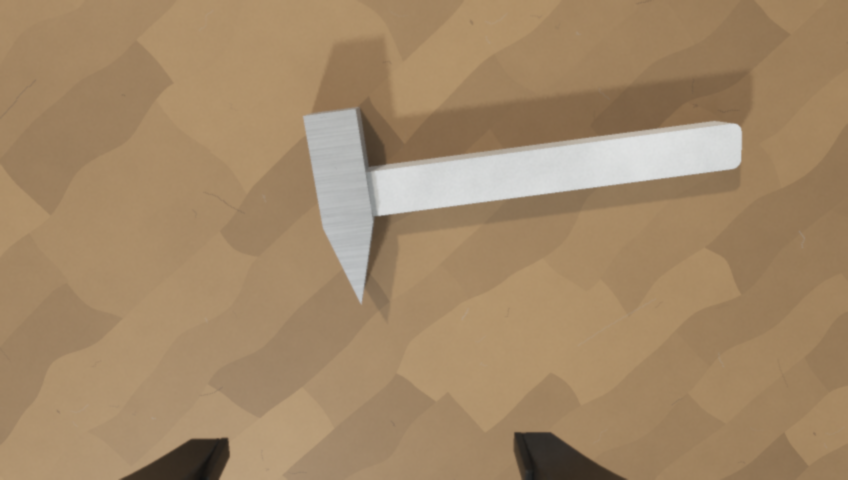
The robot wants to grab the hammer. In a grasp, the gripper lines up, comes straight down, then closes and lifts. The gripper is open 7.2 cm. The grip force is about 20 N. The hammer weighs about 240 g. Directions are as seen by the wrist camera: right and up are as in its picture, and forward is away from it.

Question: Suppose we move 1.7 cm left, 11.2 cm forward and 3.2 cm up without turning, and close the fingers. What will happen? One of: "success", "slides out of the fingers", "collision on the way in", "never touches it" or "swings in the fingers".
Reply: success

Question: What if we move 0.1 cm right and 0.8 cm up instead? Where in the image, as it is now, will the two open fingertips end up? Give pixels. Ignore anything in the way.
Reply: (233, 413) and (517, 408)

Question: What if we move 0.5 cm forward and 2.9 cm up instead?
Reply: (236, 330) and (510, 326)
